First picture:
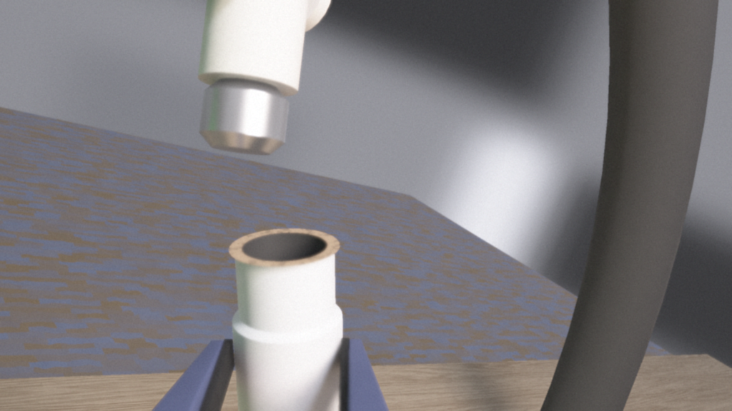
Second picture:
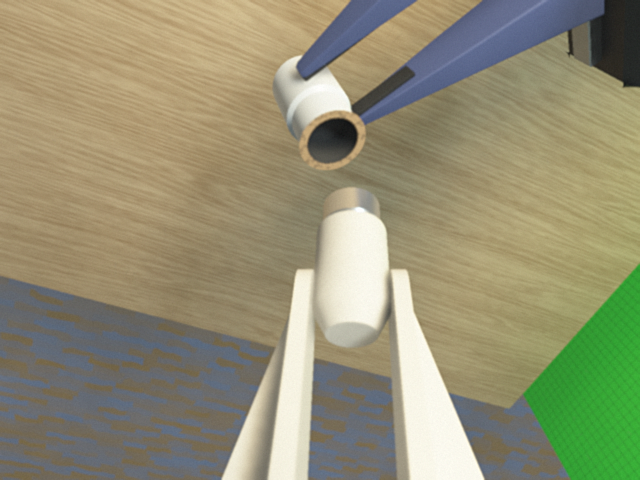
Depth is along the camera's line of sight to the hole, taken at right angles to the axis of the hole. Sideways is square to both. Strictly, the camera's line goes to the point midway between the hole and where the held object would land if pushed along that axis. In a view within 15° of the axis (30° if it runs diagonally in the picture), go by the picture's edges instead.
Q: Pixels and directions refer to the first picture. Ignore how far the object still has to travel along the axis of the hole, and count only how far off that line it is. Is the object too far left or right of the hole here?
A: left
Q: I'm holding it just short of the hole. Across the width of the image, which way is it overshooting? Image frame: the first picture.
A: To the left.
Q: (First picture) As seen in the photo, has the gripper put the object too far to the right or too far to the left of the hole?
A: It has put it too far to the left.
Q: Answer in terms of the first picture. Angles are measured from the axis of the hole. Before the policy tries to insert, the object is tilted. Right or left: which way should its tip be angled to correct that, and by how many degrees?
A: Right, 9 degrees
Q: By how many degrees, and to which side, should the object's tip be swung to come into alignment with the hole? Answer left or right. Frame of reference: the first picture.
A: 9 degrees, right
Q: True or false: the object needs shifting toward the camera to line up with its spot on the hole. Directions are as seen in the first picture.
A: True
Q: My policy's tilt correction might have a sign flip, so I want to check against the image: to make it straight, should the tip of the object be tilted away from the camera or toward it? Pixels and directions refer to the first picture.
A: The tip should be tilted away from the camera.
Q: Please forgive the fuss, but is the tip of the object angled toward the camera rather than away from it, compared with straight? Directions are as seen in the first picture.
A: Yes
